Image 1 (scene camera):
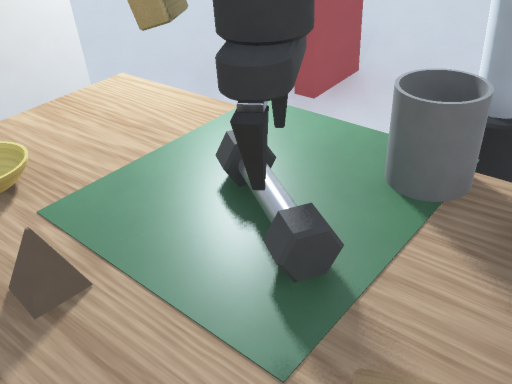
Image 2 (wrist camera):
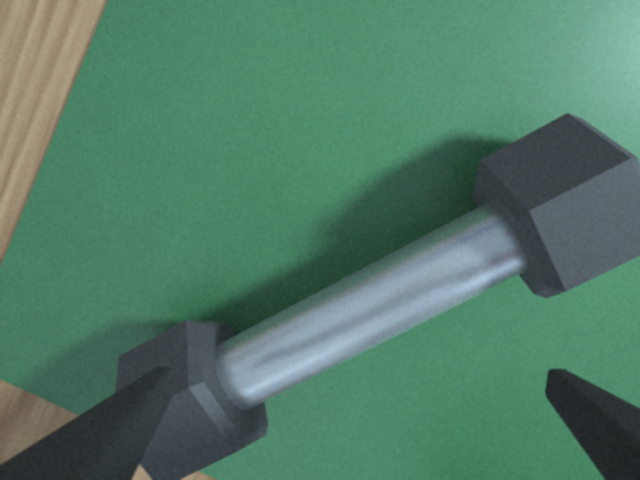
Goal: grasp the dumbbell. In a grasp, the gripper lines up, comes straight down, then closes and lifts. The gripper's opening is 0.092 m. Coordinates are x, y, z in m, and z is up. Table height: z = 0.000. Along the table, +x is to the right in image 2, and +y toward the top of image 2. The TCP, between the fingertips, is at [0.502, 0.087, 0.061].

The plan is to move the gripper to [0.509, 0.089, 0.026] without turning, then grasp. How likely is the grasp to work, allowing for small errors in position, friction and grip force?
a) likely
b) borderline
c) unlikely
c

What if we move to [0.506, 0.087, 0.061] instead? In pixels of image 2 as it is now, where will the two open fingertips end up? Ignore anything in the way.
[186, 380] and [559, 381]

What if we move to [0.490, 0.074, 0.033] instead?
[165, 365] and [459, 367]

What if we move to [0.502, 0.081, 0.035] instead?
[201, 348] and [504, 349]

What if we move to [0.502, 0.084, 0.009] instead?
[219, 306] and [477, 307]

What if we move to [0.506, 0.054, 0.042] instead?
[214, 439] and [517, 441]
